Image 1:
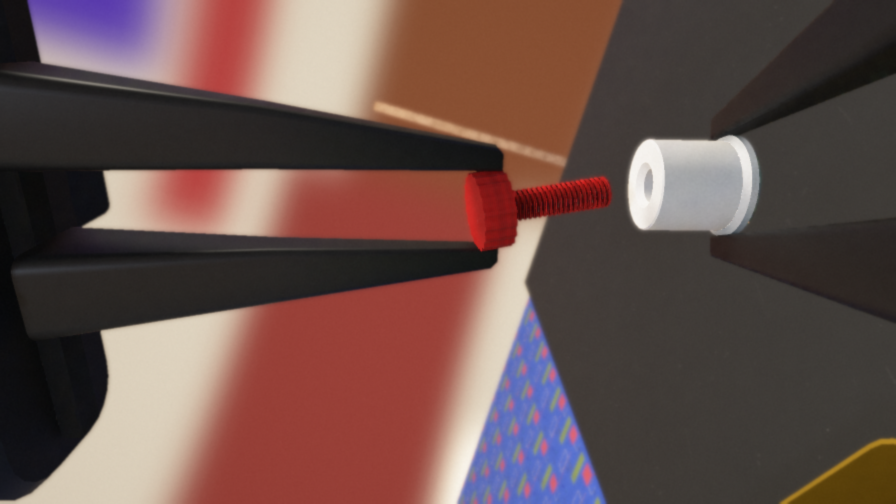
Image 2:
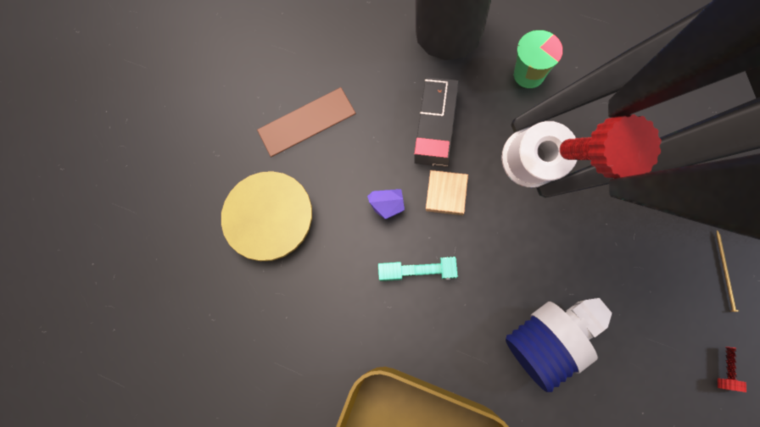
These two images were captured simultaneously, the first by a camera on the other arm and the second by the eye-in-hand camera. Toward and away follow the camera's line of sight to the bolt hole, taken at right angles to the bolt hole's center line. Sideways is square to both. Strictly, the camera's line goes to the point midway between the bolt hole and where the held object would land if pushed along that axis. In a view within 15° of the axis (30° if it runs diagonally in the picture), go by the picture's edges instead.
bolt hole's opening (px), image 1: (644, 185)
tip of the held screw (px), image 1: (604, 191)
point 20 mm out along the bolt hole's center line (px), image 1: (567, 184)
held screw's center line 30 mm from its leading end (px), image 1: (490, 209)
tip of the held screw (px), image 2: (568, 149)
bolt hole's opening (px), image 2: (549, 150)
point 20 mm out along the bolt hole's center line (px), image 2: (569, 143)
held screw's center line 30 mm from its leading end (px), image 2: (623, 147)
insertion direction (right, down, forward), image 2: [0.00, 0.00, 1.00]
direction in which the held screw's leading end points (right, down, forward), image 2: [-0.18, -0.12, 0.98]
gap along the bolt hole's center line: 11 mm
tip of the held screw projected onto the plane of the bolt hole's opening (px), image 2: (557, 153)
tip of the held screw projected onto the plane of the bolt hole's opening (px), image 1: (648, 192)
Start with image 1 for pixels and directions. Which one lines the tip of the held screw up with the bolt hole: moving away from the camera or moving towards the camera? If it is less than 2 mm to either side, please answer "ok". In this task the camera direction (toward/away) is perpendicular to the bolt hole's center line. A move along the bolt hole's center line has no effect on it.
away
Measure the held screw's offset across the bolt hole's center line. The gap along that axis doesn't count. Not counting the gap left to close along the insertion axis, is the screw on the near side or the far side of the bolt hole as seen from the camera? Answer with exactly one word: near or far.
near
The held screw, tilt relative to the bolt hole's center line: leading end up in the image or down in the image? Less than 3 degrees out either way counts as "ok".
up
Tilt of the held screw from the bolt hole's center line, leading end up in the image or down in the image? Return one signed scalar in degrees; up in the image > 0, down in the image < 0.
9
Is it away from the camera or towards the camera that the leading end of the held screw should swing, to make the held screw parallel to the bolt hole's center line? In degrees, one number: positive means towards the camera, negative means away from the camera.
9
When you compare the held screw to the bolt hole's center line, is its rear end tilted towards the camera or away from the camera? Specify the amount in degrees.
towards, 9 degrees
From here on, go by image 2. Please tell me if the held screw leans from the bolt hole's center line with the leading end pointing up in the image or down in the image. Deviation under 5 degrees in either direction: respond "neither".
up
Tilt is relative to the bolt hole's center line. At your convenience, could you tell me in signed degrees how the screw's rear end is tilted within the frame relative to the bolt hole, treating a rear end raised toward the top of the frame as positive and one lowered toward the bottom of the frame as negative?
-10°
